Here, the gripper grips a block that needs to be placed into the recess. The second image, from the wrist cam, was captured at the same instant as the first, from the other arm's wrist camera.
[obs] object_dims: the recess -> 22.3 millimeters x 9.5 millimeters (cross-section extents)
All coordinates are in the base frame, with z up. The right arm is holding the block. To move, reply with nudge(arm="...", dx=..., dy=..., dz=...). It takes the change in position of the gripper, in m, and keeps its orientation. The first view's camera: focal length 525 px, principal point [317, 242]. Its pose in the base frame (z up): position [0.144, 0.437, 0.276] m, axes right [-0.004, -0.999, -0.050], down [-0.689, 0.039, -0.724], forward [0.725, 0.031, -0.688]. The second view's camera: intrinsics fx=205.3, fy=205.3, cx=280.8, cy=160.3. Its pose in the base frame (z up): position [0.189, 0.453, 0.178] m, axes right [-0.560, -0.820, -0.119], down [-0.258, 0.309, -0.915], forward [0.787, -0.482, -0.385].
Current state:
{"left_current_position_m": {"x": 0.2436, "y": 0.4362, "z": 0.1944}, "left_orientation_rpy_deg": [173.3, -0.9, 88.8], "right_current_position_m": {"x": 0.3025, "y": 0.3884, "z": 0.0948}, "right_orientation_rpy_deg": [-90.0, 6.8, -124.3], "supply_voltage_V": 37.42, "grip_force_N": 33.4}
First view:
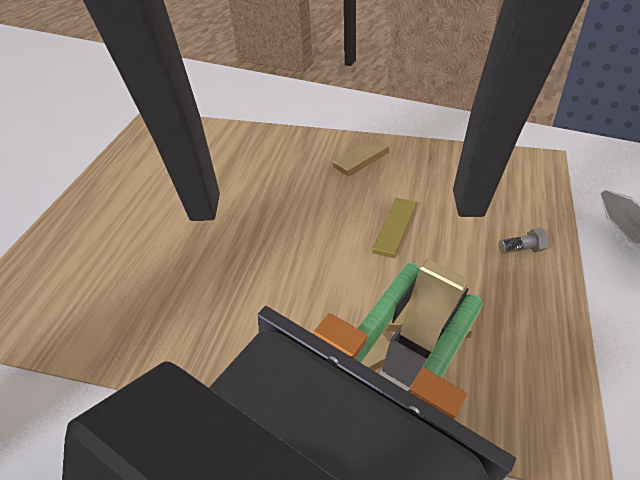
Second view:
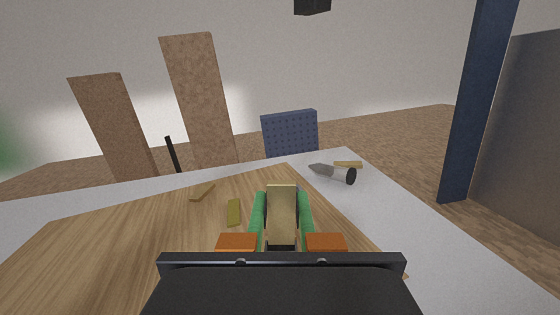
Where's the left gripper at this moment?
{"x": 0.2436, "y": 0.4362, "z": 0.1944}
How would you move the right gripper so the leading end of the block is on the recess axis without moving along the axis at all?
nudge(arm="right", dx=-0.0006, dy=0.0008, dz=0.0000)
